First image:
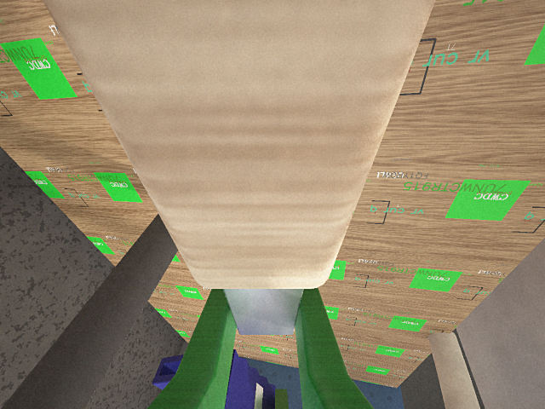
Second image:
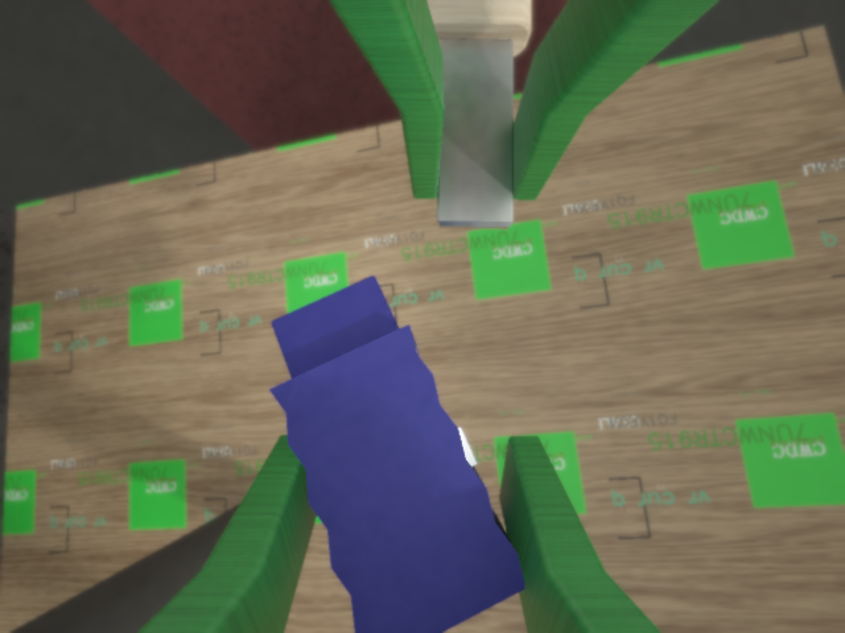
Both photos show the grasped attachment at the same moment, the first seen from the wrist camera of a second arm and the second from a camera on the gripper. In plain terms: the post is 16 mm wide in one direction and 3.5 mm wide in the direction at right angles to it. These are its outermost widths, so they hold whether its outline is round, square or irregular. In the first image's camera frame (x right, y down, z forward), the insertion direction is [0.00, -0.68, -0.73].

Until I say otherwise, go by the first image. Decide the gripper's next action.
Swing the grasped attachment's back end 25 deg to the left and 13 deg toward the top of the picture, pivoting on its leading end. Shift the grasped attachment 28.8 mm to the right and 6.9 mm toward the top of the picture. Then guide it straight on.
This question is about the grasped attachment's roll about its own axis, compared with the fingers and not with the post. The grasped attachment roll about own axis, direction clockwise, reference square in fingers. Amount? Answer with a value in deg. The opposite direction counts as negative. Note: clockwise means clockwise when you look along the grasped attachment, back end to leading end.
-3
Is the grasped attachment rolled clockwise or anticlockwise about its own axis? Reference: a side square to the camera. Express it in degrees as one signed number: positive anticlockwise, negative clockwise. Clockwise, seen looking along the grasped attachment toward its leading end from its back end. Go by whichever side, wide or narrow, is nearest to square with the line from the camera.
-25
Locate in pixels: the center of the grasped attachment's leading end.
[179, 366]
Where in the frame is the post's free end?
[266, 329]
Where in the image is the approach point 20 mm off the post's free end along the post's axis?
[267, 345]
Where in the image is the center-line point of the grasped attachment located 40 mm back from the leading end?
[239, 407]
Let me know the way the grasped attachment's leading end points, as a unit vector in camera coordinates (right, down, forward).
[-0.43, -0.76, -0.49]
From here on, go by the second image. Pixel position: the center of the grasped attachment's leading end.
[328, 303]
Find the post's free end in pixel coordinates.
[474, 227]
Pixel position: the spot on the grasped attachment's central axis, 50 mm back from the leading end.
[443, 578]
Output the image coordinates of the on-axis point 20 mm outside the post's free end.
[474, 321]
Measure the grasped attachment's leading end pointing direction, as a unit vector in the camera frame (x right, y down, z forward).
[-0.42, -0.87, 0.24]
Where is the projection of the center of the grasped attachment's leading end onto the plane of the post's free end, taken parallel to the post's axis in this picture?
[329, 215]
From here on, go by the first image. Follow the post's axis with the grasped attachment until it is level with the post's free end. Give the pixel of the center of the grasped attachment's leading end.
[162, 356]
